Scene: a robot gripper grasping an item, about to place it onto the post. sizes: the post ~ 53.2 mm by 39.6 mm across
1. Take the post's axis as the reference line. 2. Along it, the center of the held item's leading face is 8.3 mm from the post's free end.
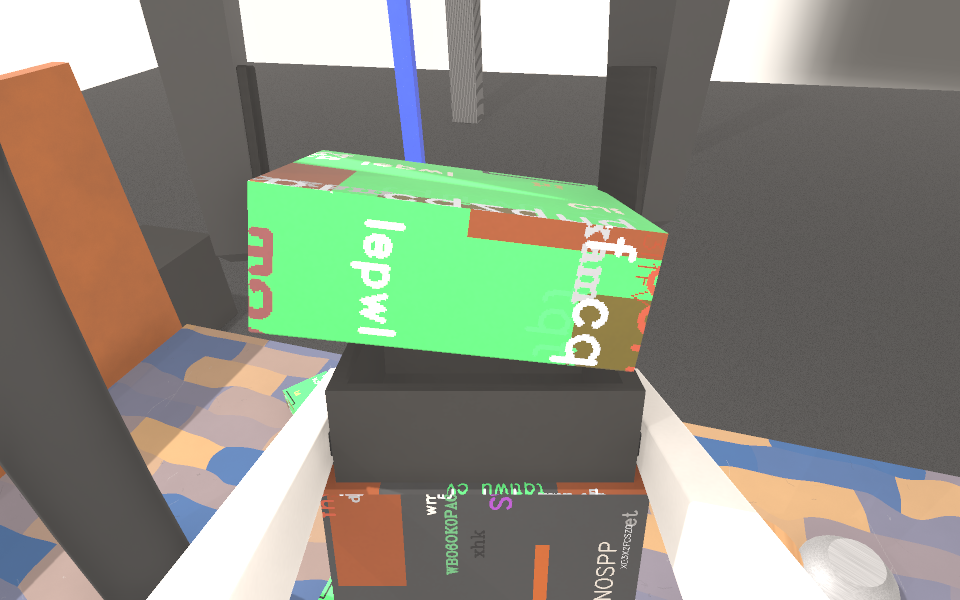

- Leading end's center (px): (448, 302)
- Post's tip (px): (484, 337)
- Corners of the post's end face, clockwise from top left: (368, 300), (598, 300), (645, 390), (324, 390)
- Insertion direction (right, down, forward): [0.00, 0.93, 0.38]
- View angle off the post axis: 64 deg
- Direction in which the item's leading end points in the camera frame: [-0.13, 0.93, 0.34]
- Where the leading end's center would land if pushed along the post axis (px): (449, 341)
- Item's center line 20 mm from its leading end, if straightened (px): (446, 197)
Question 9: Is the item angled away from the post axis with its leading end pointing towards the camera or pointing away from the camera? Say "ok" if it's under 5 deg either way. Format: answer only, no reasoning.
ok
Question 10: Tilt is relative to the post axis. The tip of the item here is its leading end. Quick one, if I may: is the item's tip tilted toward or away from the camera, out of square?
Toward
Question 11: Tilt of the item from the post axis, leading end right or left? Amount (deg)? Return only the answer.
Left, 8 deg
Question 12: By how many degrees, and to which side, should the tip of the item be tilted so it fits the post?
8° to the right
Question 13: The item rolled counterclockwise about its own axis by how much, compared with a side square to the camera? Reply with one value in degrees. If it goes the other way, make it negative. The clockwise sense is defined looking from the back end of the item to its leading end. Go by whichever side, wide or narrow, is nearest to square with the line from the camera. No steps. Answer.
+2
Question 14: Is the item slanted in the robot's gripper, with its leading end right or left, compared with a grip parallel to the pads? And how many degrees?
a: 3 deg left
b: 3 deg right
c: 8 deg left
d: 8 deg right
c
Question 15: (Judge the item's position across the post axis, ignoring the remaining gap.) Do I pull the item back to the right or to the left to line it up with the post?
right
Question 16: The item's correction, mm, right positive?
6.9 mm
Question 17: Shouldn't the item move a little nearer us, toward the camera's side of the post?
No
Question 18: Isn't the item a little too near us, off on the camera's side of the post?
Yes
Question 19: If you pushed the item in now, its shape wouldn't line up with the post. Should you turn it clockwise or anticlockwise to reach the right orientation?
Turn it clockwise.
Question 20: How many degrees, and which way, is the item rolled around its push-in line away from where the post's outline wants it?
2° counterclockwise.
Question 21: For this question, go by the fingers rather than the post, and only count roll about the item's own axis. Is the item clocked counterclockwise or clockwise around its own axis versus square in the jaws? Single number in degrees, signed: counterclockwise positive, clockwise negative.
-14
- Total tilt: 8 deg
